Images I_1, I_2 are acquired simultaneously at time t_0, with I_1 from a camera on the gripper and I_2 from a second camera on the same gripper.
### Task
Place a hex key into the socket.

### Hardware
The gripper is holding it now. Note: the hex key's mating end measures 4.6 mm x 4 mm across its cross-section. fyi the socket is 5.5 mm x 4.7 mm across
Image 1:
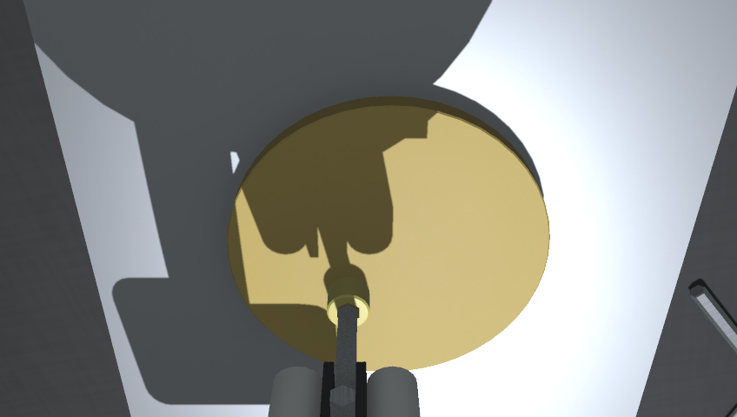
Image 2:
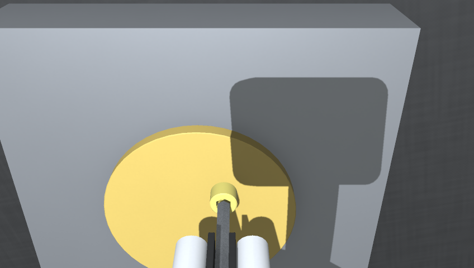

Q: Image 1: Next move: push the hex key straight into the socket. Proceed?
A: Yes. It's lined up and straight, so push it straight in.
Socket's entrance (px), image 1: [348, 312]
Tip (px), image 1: [347, 312]
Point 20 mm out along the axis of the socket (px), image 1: [346, 380]
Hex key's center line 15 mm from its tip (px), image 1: [346, 361]
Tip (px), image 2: [223, 205]
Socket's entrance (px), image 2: [223, 204]
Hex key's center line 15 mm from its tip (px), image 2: [222, 237]
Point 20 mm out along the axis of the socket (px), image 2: [222, 247]
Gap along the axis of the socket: 0.0002 m
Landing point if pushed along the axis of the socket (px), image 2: [223, 205]
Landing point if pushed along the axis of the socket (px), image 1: [347, 312]
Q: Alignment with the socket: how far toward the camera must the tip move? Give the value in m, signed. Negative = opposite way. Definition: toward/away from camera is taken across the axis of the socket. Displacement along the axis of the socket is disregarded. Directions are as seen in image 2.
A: 0.0002
